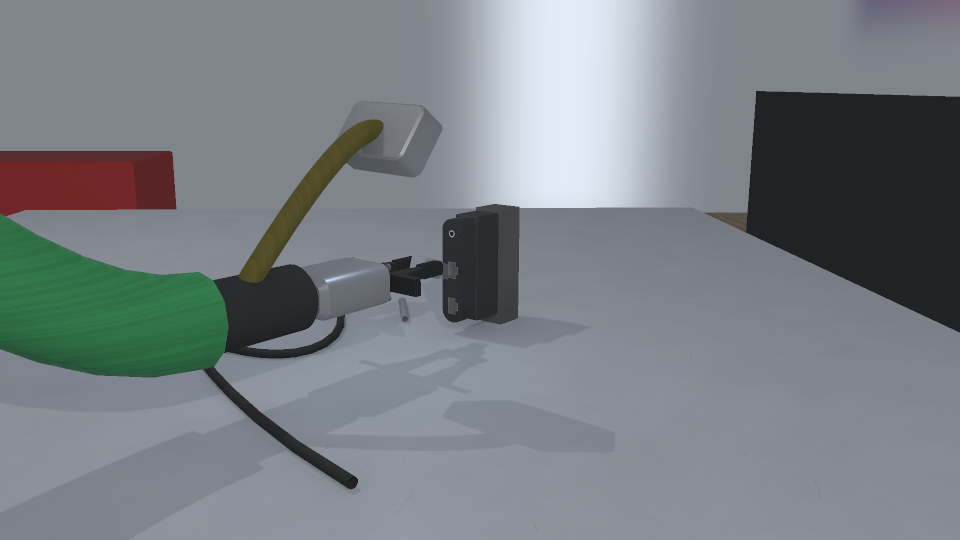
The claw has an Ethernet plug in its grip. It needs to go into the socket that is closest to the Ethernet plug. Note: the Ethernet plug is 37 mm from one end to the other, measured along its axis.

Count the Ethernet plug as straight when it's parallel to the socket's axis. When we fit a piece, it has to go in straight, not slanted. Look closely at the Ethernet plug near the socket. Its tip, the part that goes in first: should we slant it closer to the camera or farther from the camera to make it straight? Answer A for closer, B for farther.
A
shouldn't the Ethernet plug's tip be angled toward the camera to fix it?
yes
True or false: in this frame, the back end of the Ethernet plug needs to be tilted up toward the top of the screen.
False
